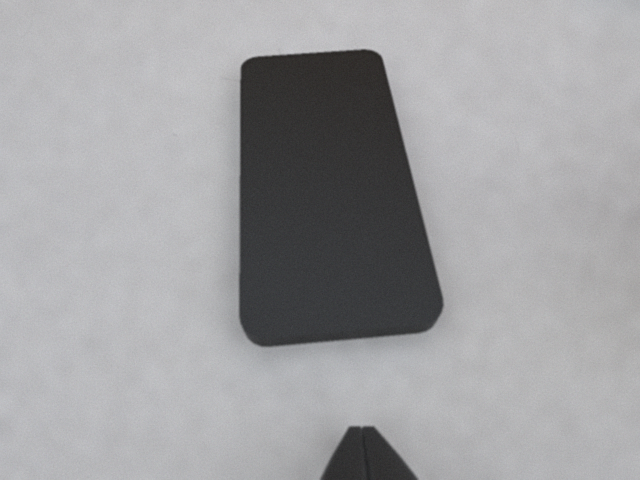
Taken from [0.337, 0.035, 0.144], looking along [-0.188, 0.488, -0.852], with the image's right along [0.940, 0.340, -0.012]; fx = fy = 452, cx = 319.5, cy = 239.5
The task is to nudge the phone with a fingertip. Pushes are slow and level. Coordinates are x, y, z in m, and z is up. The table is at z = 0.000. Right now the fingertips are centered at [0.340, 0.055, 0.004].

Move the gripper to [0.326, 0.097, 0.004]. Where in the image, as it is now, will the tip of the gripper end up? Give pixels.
[356, 298]

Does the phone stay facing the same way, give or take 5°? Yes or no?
Yes

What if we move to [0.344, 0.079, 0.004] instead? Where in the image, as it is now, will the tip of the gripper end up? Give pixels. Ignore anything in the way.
[394, 368]
